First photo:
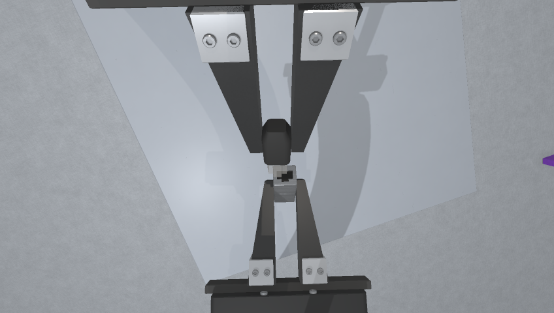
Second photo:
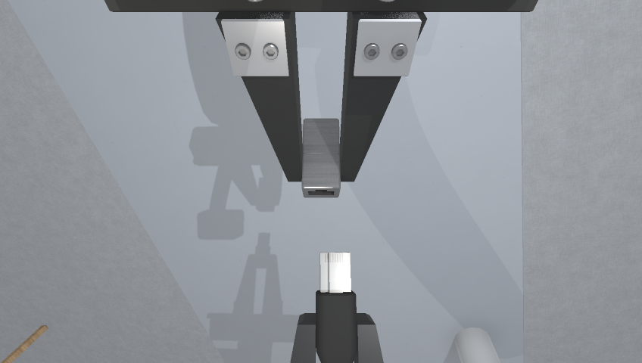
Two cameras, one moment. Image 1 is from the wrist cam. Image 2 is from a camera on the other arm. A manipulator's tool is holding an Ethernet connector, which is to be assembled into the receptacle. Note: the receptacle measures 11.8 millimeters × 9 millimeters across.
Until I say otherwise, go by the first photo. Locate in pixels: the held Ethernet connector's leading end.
[277, 169]

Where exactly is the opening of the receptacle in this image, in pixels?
[284, 174]

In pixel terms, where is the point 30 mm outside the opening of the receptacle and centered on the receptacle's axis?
[285, 153]

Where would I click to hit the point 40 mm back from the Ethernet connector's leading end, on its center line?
[276, 126]

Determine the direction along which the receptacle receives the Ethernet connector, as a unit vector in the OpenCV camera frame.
[0.01, 0.52, 0.86]

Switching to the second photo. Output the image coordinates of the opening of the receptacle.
[321, 193]

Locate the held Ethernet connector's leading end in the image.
[334, 252]

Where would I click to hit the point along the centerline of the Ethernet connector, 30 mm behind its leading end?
[335, 333]

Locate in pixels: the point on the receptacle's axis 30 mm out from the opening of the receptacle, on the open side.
[321, 260]

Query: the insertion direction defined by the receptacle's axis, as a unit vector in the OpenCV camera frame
[0.00, -0.95, 0.31]

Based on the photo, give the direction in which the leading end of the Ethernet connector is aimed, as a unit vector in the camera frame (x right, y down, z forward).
[-0.01, -0.97, 0.24]

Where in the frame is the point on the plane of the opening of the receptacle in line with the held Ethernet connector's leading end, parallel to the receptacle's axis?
[333, 186]

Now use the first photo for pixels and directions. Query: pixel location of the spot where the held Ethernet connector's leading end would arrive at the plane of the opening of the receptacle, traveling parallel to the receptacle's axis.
[277, 187]

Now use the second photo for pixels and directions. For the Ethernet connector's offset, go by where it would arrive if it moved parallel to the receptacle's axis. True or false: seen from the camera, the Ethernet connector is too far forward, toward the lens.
True

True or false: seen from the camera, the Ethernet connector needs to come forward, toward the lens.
False

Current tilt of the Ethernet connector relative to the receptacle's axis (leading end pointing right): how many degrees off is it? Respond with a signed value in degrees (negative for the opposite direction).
0

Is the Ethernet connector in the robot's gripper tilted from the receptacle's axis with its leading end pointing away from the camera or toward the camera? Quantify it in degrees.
Toward, 5°

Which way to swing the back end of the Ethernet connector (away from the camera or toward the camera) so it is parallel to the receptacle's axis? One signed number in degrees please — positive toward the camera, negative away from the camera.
+5

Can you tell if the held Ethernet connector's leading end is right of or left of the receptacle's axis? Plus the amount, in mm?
Right, 5.6 mm

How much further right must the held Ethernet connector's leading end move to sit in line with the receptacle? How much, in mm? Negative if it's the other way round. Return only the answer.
-5.6

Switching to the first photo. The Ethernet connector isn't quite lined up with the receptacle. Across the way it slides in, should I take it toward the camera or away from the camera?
away
